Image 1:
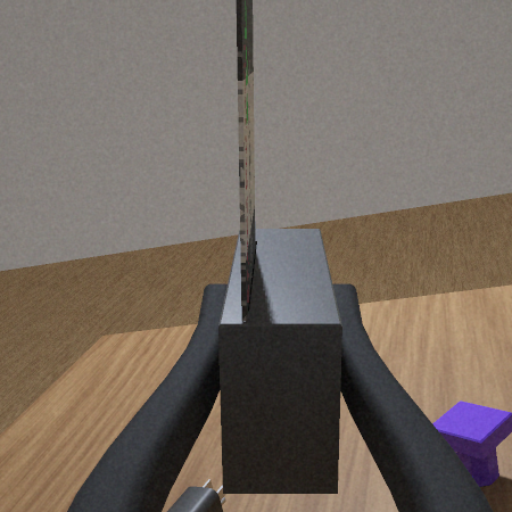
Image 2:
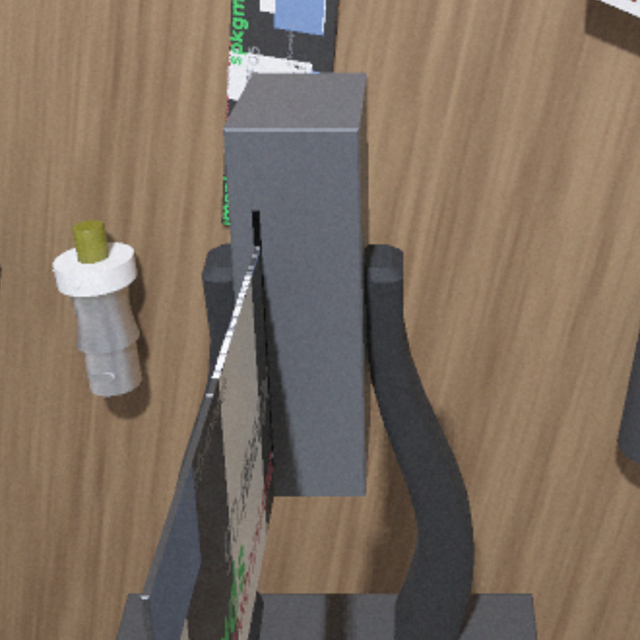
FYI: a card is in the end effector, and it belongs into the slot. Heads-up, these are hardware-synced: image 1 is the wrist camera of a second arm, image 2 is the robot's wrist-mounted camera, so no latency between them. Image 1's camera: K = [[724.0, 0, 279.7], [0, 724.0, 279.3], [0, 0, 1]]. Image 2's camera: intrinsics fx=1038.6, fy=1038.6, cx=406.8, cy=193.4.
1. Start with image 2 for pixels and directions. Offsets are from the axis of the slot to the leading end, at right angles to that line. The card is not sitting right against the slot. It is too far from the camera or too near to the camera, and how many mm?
Too far from the camera, by 7 mm.
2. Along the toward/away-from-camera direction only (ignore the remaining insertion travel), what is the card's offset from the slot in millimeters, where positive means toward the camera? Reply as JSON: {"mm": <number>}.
{"mm": -7}
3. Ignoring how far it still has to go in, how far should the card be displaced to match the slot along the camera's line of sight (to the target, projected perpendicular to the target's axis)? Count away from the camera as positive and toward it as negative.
-7 mm
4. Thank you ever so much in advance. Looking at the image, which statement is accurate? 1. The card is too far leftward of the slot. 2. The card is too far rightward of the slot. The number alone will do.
2
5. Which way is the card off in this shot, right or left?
It's off to the right.
